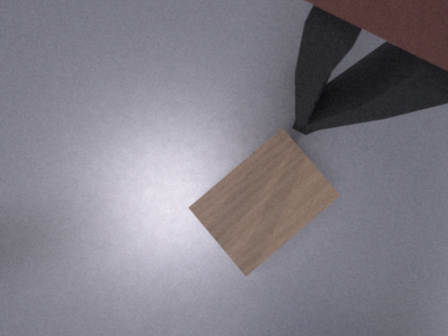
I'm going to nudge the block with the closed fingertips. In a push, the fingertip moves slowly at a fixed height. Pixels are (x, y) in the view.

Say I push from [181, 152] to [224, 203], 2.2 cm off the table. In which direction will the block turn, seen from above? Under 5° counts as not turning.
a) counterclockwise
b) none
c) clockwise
a
